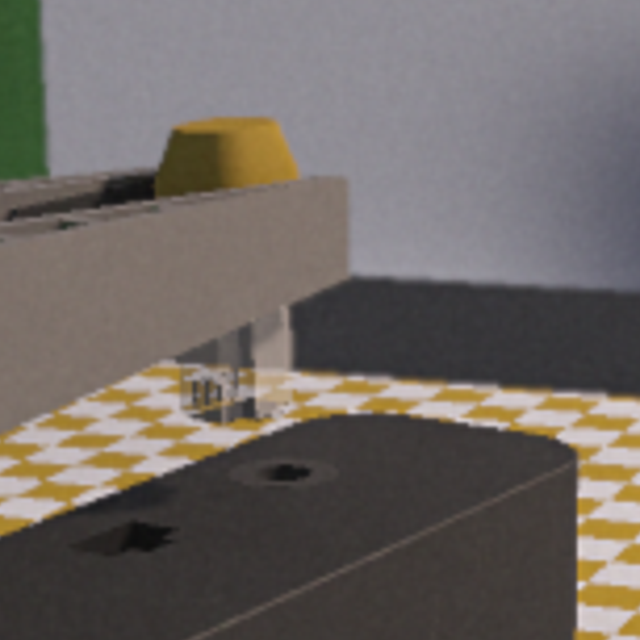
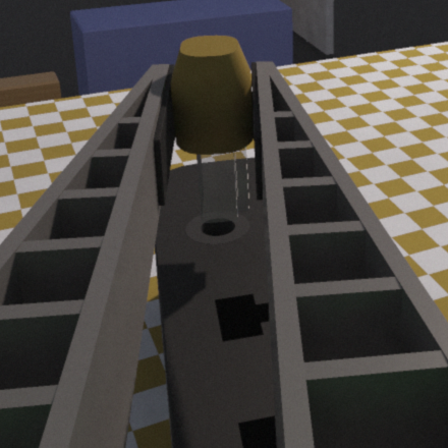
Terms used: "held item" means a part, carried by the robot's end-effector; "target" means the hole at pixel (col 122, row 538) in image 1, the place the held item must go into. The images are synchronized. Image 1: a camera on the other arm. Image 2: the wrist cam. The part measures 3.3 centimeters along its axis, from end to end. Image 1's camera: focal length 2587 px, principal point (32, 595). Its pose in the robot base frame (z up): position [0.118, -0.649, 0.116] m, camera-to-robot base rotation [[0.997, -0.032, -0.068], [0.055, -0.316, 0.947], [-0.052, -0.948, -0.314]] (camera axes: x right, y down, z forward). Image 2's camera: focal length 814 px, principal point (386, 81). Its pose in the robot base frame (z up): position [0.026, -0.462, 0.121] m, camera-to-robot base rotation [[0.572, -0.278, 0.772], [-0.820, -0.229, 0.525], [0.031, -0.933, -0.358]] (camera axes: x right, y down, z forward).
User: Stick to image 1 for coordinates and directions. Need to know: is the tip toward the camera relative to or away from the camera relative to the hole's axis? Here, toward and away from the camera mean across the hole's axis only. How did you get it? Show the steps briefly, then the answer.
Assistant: Image 1: tip at (237, 411), hole at (122, 538)
Image 2: tip at (220, 206), hole at (238, 316)
Let g be the gap along the axis, d the offset away from image 1's camera, and s the offset to the right in image 1
s ≈ 13.4 mm
In image 1 it looks 14.1 mm out along the axis: 0.96 g + 0.29 d - 0.01 s = 14.1
In image 2 it looks -2.6 mm across the axis (right is positive): -0.7 d + 0.71 s = -2.6
Solving: g = 9.6 mm, d = 17.3 mm
So: Away
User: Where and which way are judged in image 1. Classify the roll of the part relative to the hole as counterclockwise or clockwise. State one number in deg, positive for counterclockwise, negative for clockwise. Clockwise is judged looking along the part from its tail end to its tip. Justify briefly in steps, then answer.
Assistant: Across its tip, its midline runs from (210, 406) to (264, 416)
Matched to the hole, that would run from (206, 407) to (268, 415)
So it's rolled about 8° clockwise
So: -8
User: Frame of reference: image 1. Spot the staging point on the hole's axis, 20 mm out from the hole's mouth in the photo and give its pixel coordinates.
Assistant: (114, 362)
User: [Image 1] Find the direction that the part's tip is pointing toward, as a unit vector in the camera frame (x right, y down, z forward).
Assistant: [0.07, 0.95, 0.31]
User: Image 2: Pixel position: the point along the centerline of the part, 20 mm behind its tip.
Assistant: (213, 112)
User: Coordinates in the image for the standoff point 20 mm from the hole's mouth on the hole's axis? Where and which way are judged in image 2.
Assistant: (234, 216)
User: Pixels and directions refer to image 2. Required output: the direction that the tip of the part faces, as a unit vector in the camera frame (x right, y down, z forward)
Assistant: [-0.02, 0.93, 0.37]
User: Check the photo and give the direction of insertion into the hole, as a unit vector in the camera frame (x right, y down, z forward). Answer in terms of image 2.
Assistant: [-0.03, 0.93, 0.36]
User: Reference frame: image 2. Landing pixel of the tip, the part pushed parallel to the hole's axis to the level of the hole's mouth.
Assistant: (222, 249)
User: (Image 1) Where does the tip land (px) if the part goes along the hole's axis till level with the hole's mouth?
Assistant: (239, 490)
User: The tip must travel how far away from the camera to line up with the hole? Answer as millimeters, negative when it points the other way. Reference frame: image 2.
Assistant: -21.8
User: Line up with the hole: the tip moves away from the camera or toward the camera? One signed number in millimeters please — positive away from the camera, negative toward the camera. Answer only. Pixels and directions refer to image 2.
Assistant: -21.8
